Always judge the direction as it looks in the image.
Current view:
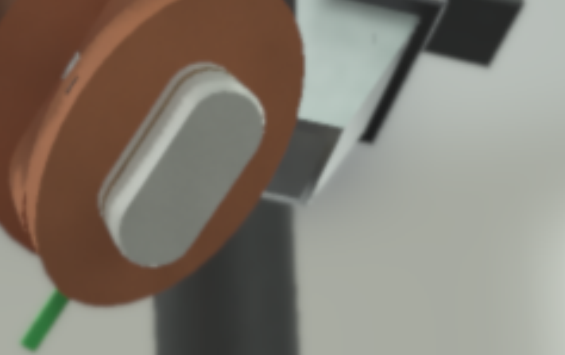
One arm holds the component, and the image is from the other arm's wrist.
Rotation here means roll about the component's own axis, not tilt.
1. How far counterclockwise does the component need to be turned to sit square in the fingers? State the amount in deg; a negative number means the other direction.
20

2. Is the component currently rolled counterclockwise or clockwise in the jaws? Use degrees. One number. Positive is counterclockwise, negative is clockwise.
-20
